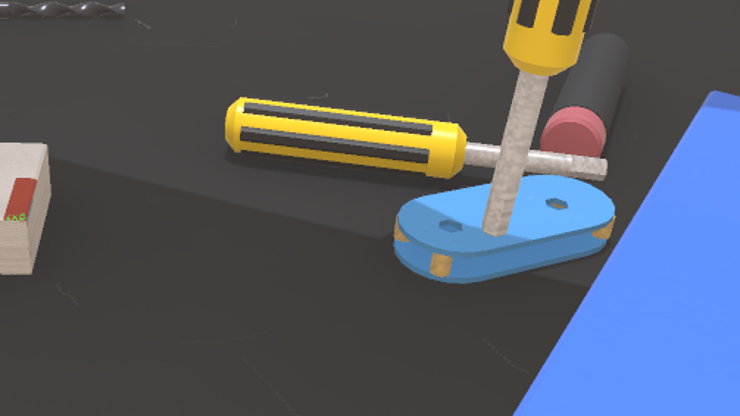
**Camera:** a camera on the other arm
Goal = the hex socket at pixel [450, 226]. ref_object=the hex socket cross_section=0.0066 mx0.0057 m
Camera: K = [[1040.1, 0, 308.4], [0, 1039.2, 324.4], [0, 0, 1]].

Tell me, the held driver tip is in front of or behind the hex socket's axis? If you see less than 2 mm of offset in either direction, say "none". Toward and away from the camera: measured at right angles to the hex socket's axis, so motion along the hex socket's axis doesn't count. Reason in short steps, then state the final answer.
Tip at (493, 231), hex socket at (450, 226)
Gap along the axis ≈ 8.5 mm
Pushed straight in, it lands at (486, 262)
Its miss has a component of 28.9 px toward the viewer
Scale that way ≈ 2.07 px/mm
Offset = 28.9 / 2.07 = 14.0 mm
=> In front
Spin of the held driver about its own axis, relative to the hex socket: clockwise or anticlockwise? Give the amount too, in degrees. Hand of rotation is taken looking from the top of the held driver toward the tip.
4° anticlockwise
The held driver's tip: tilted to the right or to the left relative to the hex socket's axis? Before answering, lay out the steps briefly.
Tip at (493, 231)
50 mm back along its center line: (548, 20)
If it were straight, that would be at (537, 21)
The difference has a component of 10.9 px to the right
At about 4.94 px/mm, that's 10.9 / 4.94 = 2.2 mm
Its top leans asin(2.2 / 50) = 3° that way, so its tip points to the left
=> Left
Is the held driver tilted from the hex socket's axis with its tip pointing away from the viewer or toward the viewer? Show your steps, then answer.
Tip at (493, 231)
50 mm back along its center line: (548, 20)
If it were straight, that would be at (537, 21)
The difference has a component of 2.7 px away from the viewer
At about 1.59 px/mm, that's 2.7 / 1.59 = 1.7 mm
Its top leans asin(1.7 / 50) = 2° that way, so its tip points toward the viewer
=> Toward
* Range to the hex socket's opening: 26.3 cm
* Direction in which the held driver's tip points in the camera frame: [-0.13, 0.82, 0.56]
